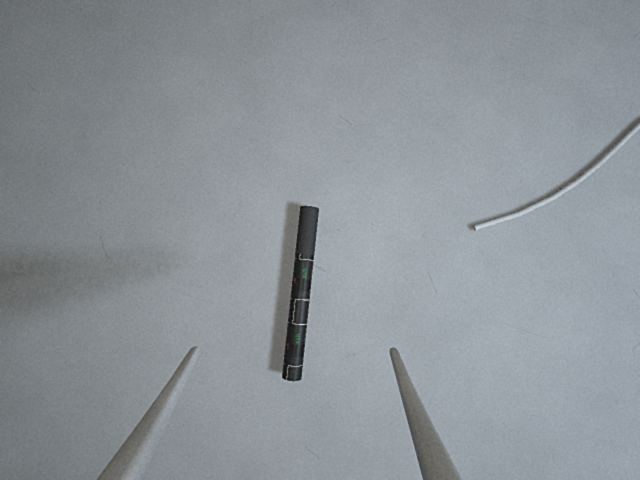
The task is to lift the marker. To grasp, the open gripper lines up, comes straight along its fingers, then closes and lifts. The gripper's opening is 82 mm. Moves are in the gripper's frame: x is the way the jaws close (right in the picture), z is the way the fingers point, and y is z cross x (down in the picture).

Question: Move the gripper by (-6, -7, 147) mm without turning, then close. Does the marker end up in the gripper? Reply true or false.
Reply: true

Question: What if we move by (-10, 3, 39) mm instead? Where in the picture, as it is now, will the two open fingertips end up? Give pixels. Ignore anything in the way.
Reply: (207, 301) and (356, 302)

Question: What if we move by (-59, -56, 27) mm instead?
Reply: (65, 205) and (254, 206)

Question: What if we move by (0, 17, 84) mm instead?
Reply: (245, 279) and (362, 280)

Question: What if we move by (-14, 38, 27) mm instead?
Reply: (201, 366) and (347, 367)

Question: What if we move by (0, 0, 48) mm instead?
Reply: (229, 288) and (372, 289)

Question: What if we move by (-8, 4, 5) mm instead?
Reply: (186, 347) and (368, 348)

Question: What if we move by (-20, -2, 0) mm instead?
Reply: (151, 344) and (342, 345)

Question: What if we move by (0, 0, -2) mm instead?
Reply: (198, 352) and (390, 354)
